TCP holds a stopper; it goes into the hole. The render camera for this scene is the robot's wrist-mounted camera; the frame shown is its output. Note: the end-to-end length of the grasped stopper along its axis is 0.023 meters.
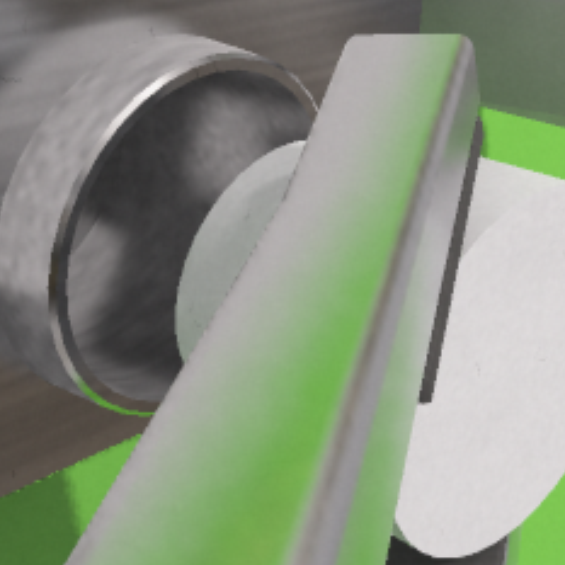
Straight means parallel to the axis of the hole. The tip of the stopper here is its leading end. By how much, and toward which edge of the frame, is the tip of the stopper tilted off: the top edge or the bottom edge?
1.7° toward the top edge
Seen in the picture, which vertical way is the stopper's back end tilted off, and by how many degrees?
Down, 1.7°
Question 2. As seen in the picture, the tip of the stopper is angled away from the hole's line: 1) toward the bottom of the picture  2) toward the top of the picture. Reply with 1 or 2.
2
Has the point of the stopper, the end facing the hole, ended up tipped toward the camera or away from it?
Away from it
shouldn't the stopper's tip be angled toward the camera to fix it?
yes
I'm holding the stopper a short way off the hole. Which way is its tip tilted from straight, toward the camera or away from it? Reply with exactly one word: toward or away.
away
